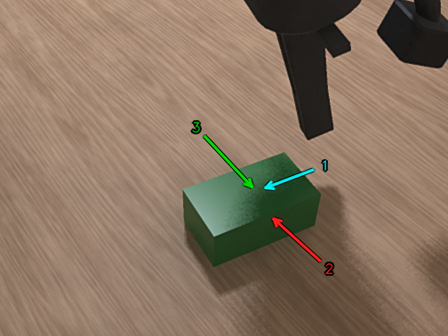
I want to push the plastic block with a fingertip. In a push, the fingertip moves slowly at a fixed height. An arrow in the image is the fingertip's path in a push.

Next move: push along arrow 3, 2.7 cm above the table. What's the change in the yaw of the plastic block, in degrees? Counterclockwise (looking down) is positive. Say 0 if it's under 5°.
-11
